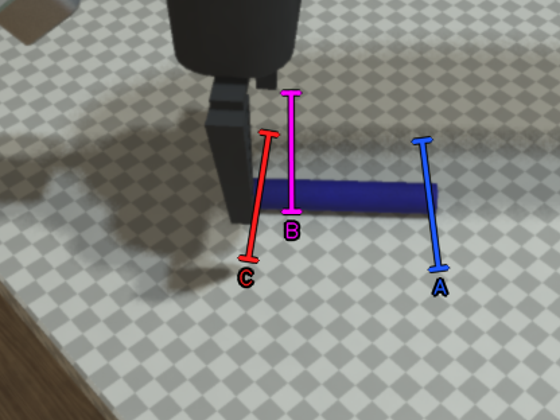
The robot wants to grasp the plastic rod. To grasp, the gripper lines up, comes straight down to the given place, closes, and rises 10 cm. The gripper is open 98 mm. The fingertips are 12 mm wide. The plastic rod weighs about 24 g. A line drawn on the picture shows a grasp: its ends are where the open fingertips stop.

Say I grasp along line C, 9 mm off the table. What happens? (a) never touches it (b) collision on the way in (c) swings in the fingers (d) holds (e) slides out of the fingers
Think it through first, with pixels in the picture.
Open fingertips: (248, 259) and (269, 133)
Way in: clear.
The fingers overlap it by 9 mm from their tips.
Width at the pads: 17 mm
Once gripped, the pads press on it about 5° from head-on.
Weight: about 24 g
Center of mass: (343, 195), 49 mm horizontally from the middle of where it's gripped
The pads can hold that.
Answer: d
